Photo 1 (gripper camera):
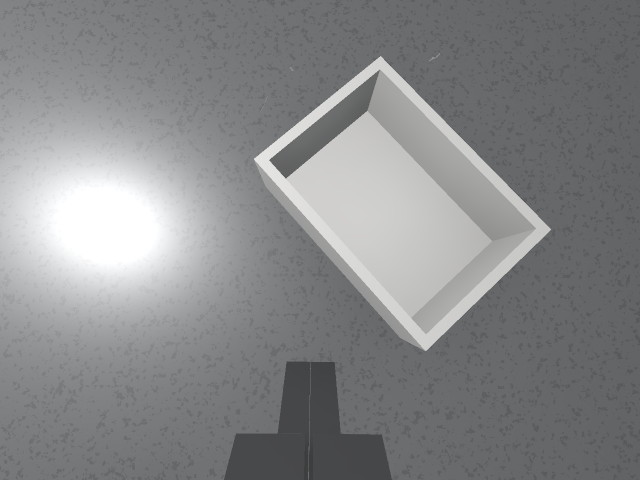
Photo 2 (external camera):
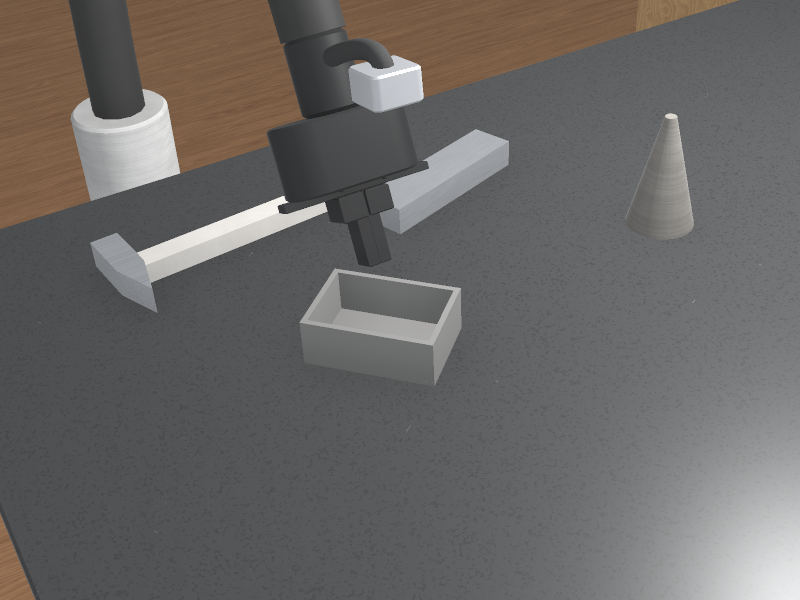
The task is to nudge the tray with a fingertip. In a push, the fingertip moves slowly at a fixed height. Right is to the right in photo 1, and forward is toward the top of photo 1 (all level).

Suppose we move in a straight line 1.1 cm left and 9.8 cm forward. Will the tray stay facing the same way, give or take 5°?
No
